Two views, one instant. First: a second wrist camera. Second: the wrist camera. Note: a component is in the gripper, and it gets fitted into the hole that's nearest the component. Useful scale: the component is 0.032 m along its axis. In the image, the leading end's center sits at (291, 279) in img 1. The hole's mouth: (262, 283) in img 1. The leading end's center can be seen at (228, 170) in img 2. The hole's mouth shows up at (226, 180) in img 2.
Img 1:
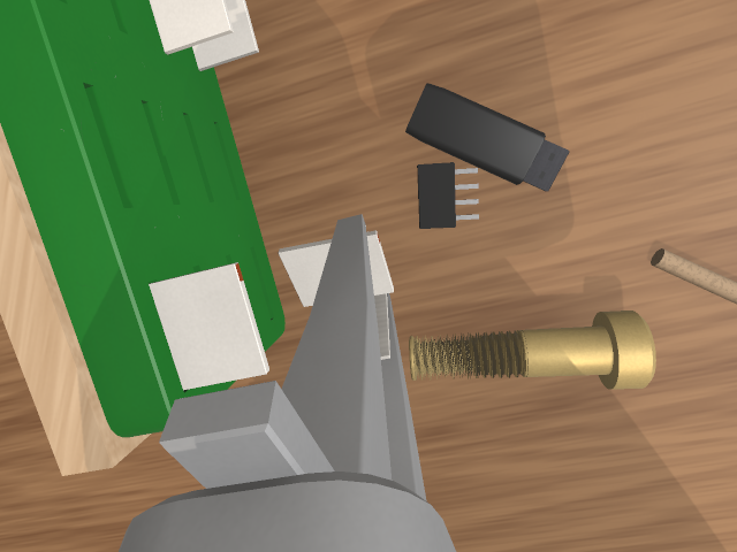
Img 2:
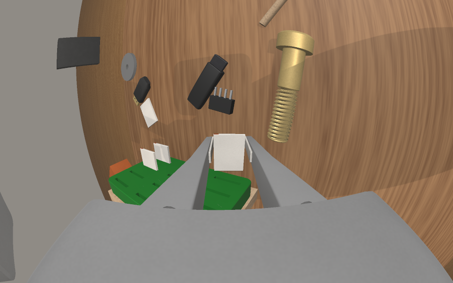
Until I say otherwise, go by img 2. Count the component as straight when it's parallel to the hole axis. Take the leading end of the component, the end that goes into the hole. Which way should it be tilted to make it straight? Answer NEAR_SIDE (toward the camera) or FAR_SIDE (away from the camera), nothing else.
NEAR_SIDE
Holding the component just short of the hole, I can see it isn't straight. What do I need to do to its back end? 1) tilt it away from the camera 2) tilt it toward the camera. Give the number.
1
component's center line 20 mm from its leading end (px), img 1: (349, 269)
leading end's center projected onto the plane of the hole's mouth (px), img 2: (228, 180)
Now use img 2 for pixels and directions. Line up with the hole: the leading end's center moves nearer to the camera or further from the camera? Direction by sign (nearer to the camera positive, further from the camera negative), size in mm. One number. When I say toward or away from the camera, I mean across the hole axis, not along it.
+1
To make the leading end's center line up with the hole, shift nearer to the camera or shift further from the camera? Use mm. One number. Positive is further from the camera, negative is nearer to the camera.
-1
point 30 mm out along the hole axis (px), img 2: (226, 148)
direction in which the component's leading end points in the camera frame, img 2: [-0.01, 0.93, 0.38]
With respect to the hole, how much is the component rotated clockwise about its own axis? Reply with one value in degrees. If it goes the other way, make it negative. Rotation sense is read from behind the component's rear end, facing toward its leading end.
-29
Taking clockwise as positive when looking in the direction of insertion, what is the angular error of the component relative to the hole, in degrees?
-29°
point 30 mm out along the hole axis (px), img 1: (348, 263)
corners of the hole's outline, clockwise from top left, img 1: (250, 247), (253, 246), (274, 317), (271, 320)
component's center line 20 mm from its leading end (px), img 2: (229, 148)
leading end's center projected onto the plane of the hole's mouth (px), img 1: (264, 285)
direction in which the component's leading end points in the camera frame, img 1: [-0.97, 0.17, 0.20]
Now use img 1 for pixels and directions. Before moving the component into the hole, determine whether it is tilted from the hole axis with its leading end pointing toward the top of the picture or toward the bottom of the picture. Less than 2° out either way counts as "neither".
up
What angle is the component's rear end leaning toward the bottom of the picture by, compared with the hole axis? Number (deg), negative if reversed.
+3
